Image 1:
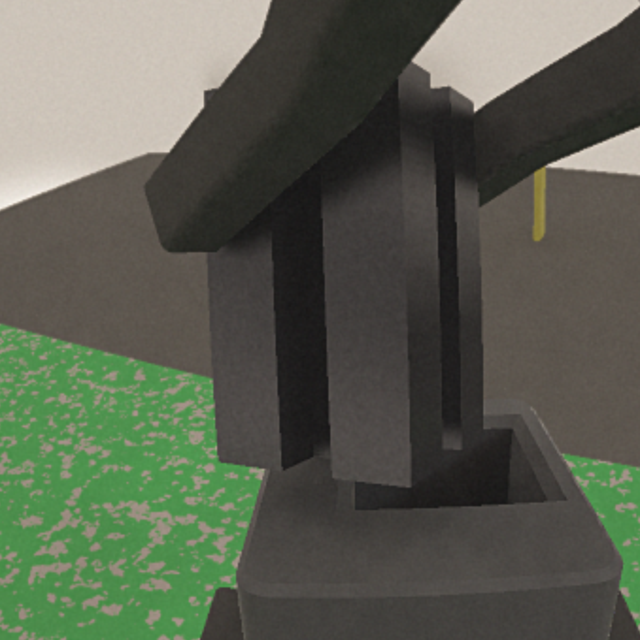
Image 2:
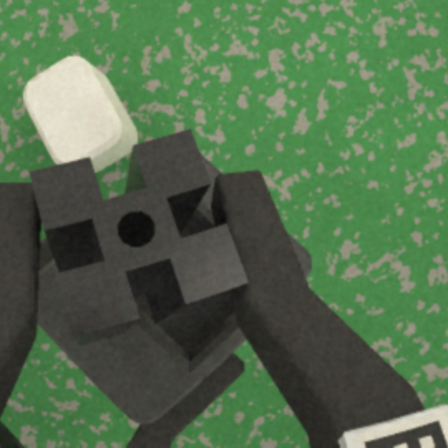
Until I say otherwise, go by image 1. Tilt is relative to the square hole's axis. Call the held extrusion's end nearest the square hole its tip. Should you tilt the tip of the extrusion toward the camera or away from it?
away
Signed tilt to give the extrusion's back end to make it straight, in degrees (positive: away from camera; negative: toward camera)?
-11°
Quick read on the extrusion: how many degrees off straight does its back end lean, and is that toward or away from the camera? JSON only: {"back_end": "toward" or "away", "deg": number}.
{"back_end": "away", "deg": 11}
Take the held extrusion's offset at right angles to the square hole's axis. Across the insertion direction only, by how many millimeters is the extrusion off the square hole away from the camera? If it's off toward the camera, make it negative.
-11 mm
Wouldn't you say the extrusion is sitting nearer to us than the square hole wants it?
Yes
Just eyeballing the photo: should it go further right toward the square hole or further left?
It should go further right.
